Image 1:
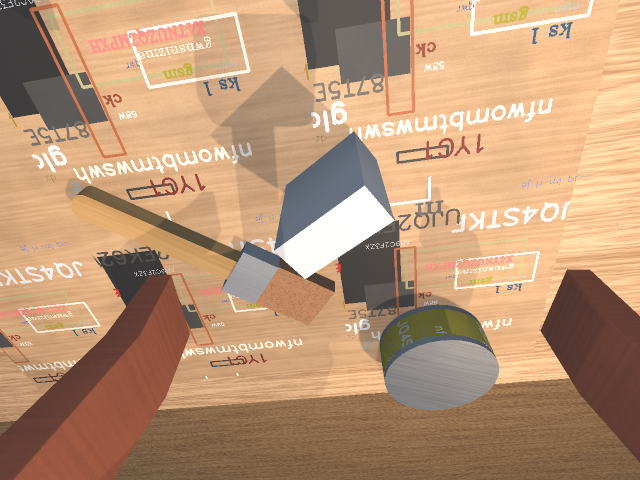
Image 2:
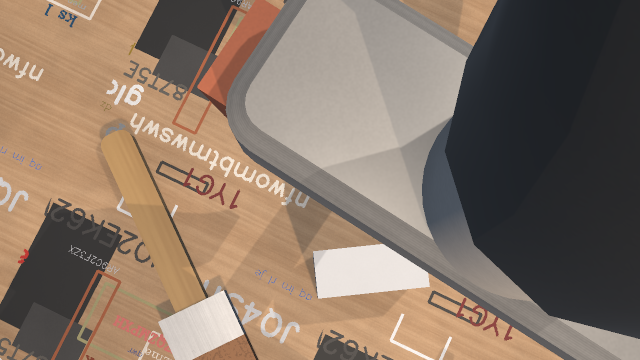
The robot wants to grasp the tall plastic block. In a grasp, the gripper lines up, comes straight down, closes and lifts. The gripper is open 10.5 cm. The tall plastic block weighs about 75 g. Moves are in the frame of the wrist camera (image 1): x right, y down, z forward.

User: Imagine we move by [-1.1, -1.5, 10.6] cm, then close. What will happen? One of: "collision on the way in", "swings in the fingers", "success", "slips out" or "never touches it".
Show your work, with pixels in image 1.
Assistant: Open fingertips: [229, 246] and [416, 243]
Their height above the table: 4.0 cm
Way in: clear.
The fingers overlap it by 3.0 cm from their tips.
They meet a corner or a slope.
That's too steep for friction to hold.
Answer: slips out
